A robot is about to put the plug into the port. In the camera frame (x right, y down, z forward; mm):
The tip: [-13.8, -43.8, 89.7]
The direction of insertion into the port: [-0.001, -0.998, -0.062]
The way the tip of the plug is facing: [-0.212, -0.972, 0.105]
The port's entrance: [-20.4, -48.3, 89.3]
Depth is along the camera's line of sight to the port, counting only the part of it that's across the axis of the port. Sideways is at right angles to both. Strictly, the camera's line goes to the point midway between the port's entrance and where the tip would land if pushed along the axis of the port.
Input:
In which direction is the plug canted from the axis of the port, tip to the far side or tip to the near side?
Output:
far side
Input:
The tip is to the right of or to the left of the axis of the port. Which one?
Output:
right
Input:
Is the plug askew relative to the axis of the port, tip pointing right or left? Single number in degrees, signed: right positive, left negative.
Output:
-10.2
